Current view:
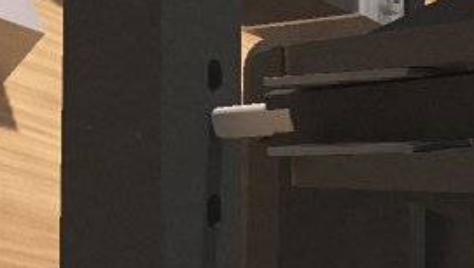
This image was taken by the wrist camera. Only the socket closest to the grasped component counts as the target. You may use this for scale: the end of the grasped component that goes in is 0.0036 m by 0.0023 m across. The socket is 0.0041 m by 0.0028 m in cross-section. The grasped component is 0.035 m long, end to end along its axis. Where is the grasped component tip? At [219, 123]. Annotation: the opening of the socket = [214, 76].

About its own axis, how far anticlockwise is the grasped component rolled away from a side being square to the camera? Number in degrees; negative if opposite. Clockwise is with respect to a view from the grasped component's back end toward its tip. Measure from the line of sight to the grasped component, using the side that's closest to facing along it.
16

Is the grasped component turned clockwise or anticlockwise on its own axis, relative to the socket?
anticlockwise

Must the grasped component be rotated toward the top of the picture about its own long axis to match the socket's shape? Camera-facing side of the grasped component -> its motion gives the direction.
yes

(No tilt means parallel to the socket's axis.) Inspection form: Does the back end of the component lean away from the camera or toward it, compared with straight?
The back end leans 8° toward the camera.

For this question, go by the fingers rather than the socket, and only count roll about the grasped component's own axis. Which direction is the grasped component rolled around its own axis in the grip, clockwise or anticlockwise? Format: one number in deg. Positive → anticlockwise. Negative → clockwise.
17
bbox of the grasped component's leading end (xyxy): [210, 108, 227, 137]
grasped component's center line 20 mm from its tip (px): [367, 111]
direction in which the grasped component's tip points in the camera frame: [-0.55, 0.06, 0.83]
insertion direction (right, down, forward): [-0.66, 0.05, 0.75]
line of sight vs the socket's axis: 54°
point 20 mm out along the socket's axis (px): [377, 60]

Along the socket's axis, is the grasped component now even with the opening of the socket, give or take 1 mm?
yes
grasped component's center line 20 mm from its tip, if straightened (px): [383, 114]
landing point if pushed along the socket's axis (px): [216, 123]
